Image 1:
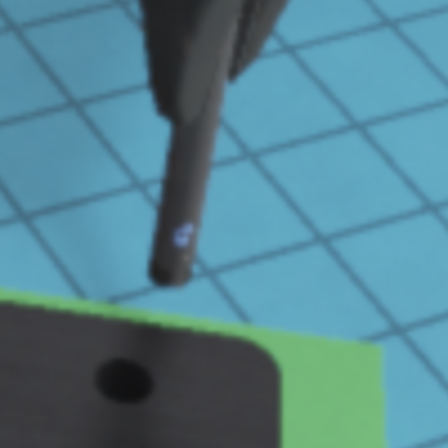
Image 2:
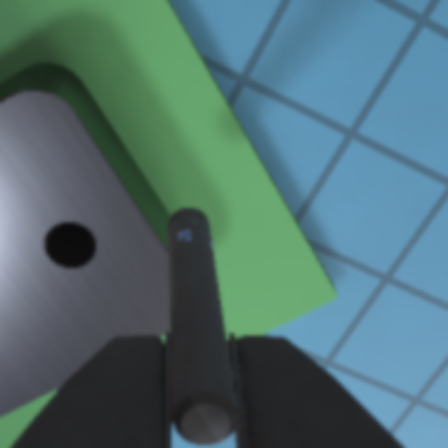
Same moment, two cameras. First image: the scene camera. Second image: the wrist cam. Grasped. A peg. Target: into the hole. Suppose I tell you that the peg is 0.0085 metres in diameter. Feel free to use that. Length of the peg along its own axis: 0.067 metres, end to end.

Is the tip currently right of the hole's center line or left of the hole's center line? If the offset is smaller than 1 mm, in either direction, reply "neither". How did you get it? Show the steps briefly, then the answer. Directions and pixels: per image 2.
Tip at (188, 224), hole at (70, 245)
Gap along the axis ≈ 4.2 mm
Pushed straight in, it lands at (187, 215)
Its miss has a component of 114.9 px right
Scale that way ≈ 4.83 px/mm
Offset = 114.9 / 4.83 = 23.8 mm
Answer: right
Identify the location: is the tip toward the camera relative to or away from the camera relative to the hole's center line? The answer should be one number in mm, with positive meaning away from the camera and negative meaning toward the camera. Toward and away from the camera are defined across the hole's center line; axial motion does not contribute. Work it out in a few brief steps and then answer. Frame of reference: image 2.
Image 2: tip at (188, 224), hole at (70, 245)
Image 1: tip at (168, 278), hole at (123, 381)
Let g be the gap along the axis, d the offset away from image 2's camera, and s the offset to the right in image 2
s ≈ 23.8 mm
In image 2 it looks -9.2 mm out along the axis: 0.46 g + 0.88 d - 0.13 s = -9.2
In image 1 it looks 20.9 mm out along the axis: 0.7 g - 0.35 d + 0.62 s = 20.9
Solving: g = 4.2 mm, d = -9.1 mm
Answer: -9.1
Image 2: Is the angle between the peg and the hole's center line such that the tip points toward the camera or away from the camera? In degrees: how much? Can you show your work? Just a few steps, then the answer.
Tip at (188, 224)
50 mm back along its center line: (199, 355)
If it were straight, that would be at (198, 370)
The difference has a component of 14.7 px toward the camera
At about 5.66 px/mm, that's 14.7 / 5.66 = 2.6 mm
Its rear end leans asin(2.6 / 50) = 3° that way, so its tip points away from the camera
Answer: 3° away
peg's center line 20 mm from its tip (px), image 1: (182, 199)
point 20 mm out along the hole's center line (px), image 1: (141, 305)
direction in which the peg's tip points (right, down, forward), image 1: [-0.03, 0.77, 0.63]
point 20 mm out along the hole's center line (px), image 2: (59, 293)
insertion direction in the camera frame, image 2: [0.00, -0.47, 0.88]
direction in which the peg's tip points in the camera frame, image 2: [-0.01, -0.42, 0.91]
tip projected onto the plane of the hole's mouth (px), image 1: (164, 294)
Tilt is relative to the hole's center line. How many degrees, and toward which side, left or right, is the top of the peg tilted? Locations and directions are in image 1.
3 degrees, left
